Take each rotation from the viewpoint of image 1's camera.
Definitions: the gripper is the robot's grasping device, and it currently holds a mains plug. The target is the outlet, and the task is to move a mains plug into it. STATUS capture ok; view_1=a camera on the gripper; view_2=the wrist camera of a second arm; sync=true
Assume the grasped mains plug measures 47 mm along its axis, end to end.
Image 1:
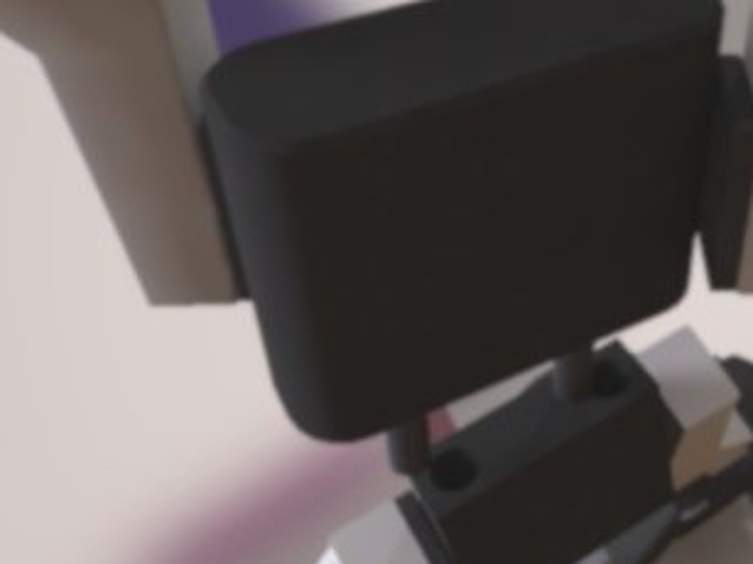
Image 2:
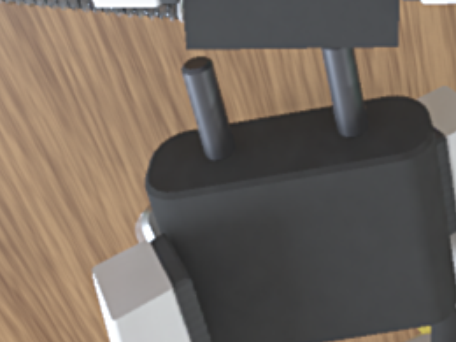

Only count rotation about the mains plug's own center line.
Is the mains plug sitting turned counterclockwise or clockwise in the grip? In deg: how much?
counterclockwise, 28°
